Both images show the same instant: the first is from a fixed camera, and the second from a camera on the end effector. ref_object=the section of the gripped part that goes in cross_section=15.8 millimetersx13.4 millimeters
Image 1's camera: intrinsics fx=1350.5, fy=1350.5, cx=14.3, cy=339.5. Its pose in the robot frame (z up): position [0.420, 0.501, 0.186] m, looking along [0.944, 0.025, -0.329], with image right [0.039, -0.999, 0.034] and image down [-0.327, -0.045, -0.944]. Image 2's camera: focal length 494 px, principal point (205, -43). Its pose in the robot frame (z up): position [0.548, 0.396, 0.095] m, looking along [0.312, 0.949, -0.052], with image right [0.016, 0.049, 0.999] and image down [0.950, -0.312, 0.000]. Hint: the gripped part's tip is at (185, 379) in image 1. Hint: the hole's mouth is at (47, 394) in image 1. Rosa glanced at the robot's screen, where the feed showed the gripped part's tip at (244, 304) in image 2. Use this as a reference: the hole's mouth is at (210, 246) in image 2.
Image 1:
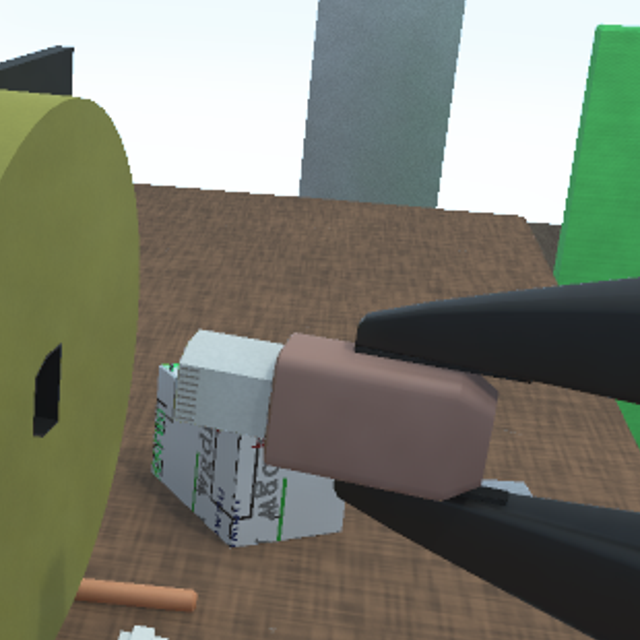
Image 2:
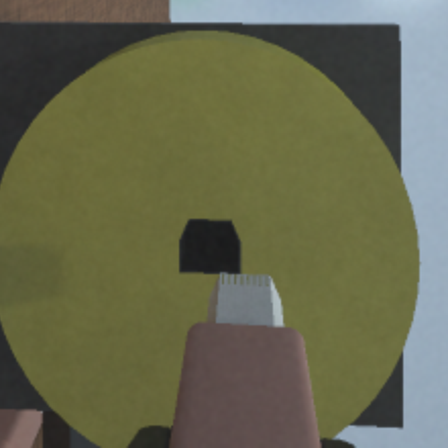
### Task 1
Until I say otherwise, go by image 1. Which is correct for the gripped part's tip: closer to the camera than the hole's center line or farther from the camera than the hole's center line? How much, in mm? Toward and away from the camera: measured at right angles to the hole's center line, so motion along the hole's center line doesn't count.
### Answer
closer, 6.2 mm

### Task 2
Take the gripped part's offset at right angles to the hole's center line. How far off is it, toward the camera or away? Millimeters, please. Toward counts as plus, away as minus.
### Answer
+6.2 mm

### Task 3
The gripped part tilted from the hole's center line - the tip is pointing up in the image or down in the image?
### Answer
up

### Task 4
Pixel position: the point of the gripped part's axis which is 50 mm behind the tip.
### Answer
(465, 433)

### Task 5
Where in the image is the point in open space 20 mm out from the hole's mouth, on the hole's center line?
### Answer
(145, 411)

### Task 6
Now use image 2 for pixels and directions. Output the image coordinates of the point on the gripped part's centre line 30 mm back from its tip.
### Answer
(245, 431)

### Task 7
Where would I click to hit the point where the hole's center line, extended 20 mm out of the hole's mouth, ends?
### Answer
(206, 294)

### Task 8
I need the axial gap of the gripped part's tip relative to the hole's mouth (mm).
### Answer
27.9 mm

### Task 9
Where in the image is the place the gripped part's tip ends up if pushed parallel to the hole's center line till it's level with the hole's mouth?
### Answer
(242, 235)

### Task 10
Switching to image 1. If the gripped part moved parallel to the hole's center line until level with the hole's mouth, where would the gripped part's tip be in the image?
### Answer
(43, 356)
